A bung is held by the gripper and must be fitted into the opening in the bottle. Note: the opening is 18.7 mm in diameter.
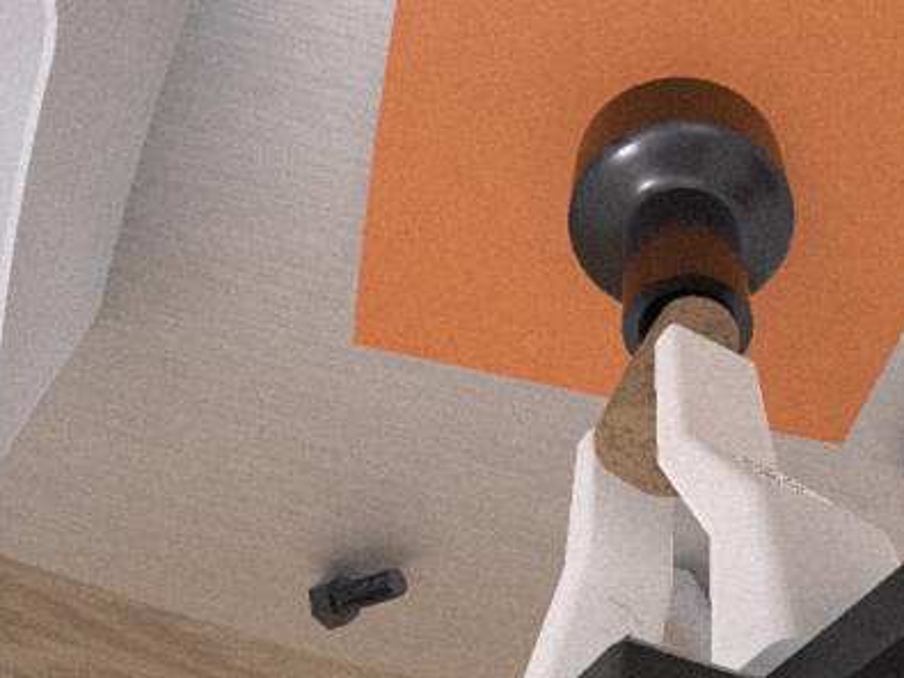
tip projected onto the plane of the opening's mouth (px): [697, 317]
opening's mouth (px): [687, 329]
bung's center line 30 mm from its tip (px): [656, 443]
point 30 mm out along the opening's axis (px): [693, 439]

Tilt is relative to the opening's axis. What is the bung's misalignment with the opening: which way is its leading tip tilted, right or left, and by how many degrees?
Right, 15 degrees

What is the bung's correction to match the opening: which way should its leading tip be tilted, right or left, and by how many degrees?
Left, 15 degrees
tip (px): [698, 331]
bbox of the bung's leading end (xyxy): [659, 297, 739, 363]
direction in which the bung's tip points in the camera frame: [0.24, -0.62, 0.74]

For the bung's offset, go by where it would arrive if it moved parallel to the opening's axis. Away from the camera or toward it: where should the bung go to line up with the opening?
Away from it

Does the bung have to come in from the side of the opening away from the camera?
No
